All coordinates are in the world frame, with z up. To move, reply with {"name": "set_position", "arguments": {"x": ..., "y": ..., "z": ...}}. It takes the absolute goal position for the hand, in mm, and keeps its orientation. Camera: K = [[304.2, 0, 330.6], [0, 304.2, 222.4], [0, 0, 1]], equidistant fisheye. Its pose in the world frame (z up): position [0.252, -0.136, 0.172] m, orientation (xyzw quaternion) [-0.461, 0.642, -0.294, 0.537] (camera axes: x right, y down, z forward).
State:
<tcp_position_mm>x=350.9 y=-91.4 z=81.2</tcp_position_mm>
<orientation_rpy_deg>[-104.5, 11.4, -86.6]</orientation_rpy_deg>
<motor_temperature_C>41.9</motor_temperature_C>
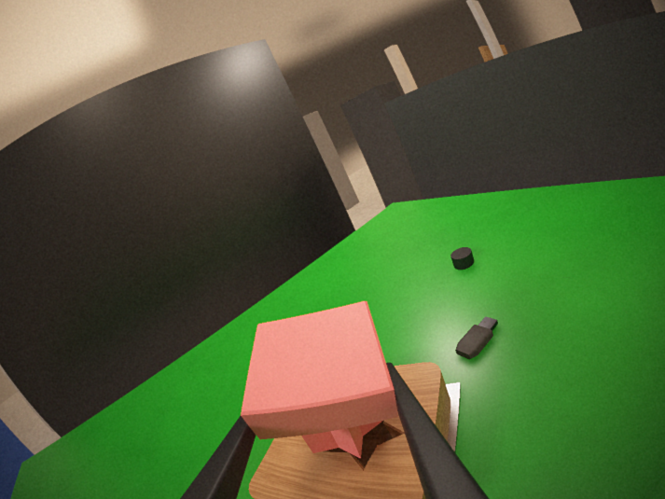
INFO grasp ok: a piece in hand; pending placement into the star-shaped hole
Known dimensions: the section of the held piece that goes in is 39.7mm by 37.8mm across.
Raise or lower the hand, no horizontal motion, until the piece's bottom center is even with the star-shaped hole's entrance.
{"name": "set_position", "arguments": {"x": 350.9, "y": -91.4, "z": 76.2}}
